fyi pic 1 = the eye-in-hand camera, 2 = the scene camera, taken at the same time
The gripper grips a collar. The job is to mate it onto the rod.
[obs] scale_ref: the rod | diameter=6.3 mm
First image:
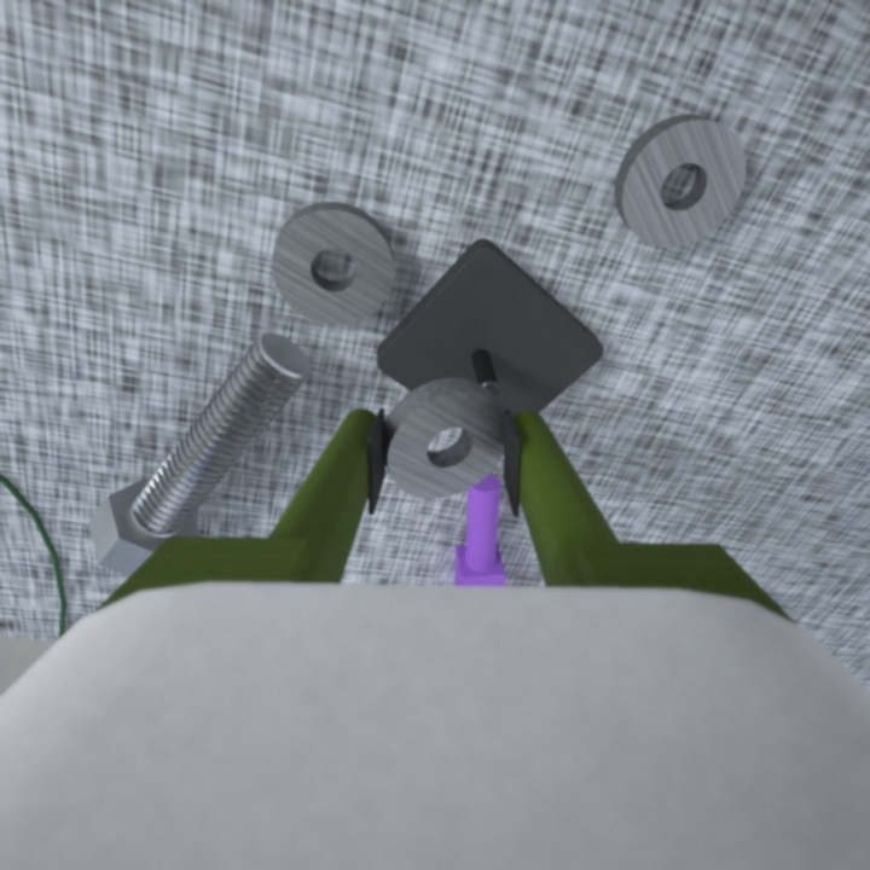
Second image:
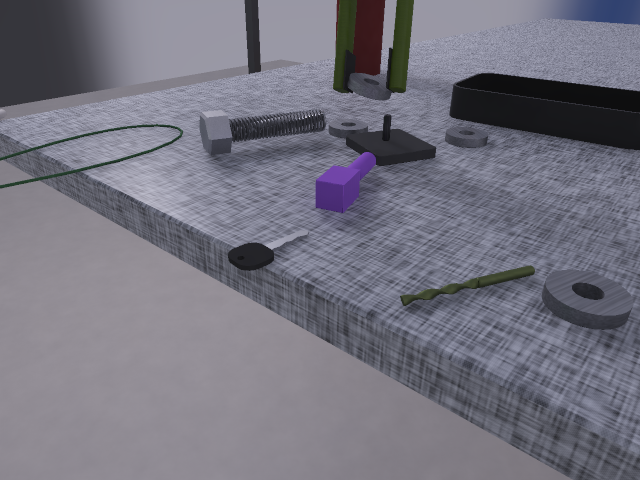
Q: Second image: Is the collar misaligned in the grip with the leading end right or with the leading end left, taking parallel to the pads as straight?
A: Left
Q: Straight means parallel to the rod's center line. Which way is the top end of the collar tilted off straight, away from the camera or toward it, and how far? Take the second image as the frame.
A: Toward the camera, 5 degrees
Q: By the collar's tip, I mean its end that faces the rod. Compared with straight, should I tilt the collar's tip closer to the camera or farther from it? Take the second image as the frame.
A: Closer to the camera.
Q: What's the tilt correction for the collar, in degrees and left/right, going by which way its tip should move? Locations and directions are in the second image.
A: 15° right
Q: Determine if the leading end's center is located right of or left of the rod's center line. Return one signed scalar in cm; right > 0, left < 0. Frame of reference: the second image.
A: -1.69
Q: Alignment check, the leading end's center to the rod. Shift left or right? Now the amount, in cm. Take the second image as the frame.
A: Right, 1.69 cm
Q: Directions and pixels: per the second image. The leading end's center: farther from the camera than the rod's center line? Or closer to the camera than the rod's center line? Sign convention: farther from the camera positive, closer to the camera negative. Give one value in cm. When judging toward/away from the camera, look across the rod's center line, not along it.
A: 0.37
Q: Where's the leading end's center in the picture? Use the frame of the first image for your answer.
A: (440, 432)
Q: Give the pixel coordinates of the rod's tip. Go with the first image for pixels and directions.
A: (490, 390)
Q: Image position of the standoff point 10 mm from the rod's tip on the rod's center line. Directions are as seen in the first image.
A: (495, 409)
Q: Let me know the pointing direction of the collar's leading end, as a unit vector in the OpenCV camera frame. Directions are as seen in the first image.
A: [-0.35, -0.56, 0.75]
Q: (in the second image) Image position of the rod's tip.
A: (387, 115)
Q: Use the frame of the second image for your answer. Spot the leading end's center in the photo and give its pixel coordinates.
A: (368, 91)
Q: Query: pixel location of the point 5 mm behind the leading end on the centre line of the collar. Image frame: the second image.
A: (370, 85)
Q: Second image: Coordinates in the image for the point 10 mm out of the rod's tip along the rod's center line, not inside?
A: (388, 102)
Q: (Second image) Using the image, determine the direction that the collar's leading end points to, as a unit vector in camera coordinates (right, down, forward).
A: [-0.25, 0.79, 0.56]
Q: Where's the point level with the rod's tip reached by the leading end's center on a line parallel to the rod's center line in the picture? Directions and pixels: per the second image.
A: (367, 112)
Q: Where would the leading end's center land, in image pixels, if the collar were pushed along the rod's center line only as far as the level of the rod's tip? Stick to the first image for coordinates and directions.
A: (435, 397)
